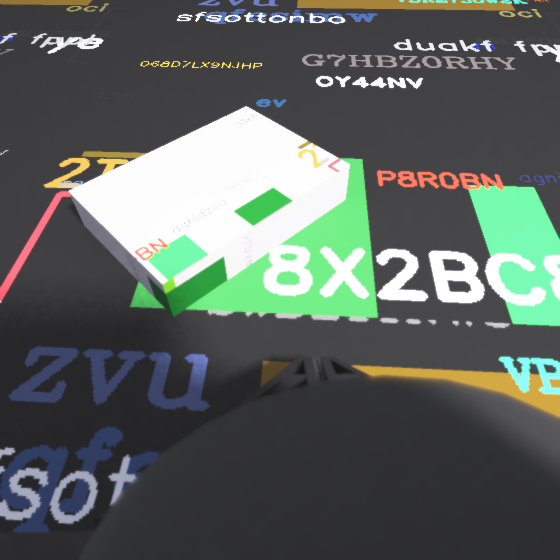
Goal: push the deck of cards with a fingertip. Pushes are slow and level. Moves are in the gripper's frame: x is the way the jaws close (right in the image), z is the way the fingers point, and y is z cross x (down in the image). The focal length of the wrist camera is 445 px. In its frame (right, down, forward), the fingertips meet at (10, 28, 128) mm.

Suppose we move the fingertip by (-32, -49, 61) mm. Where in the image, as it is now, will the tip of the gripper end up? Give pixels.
(223, 200)

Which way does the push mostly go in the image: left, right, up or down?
up

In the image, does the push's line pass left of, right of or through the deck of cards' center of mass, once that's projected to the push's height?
Through it

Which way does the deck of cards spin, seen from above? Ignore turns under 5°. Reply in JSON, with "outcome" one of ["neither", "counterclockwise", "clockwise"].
{"outcome": "neither"}

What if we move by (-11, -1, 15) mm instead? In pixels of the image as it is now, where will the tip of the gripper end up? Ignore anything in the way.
(276, 353)
